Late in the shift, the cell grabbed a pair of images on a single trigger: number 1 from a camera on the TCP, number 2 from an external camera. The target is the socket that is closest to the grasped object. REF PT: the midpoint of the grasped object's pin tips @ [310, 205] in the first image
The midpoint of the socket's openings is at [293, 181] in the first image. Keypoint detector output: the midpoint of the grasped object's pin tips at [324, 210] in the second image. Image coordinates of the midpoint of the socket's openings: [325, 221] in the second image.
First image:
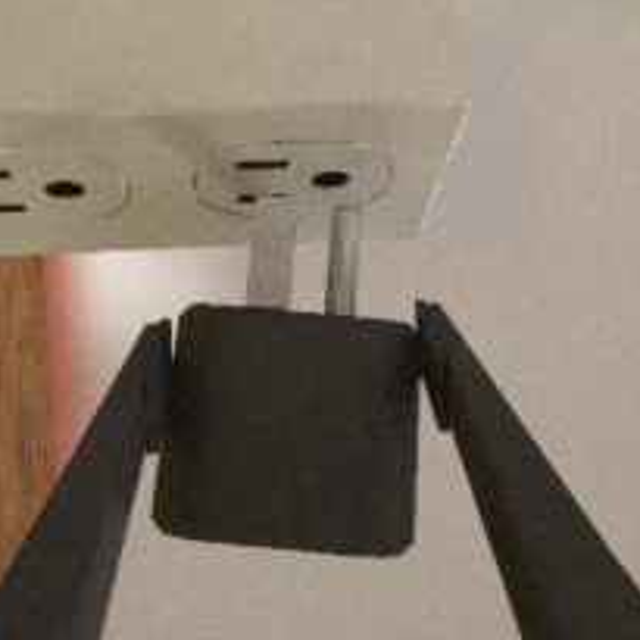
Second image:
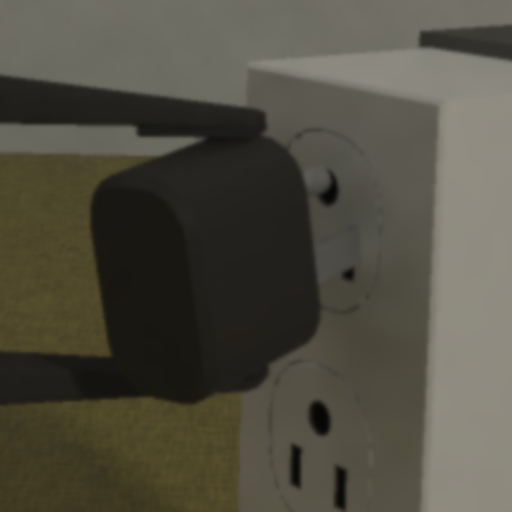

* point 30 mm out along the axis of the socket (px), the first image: [303, 388]
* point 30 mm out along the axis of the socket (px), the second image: [181, 242]
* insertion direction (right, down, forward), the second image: [0.82, -0.11, 0.56]
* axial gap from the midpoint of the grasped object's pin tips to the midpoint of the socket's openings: 0.28 cm
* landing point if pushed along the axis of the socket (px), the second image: [337, 208]
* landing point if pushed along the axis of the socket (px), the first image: [309, 188]

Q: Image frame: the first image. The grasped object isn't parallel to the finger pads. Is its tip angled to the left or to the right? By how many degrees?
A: 8.4 degrees right

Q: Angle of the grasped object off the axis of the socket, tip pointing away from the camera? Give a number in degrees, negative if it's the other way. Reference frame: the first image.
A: -12.9

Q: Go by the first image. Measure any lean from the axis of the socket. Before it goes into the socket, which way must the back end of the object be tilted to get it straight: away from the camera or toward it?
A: The back end must be tilted 12.9° toward the camera.

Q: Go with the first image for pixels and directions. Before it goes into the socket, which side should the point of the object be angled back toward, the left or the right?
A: It should be angled back toward the left.

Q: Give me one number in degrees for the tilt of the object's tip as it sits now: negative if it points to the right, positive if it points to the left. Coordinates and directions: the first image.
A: -8.6°

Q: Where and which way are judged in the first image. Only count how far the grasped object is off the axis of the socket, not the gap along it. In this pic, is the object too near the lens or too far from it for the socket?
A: Too far

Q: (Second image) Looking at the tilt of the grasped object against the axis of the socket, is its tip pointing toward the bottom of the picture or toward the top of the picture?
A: up

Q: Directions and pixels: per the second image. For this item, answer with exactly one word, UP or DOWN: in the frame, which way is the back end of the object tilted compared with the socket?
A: DOWN
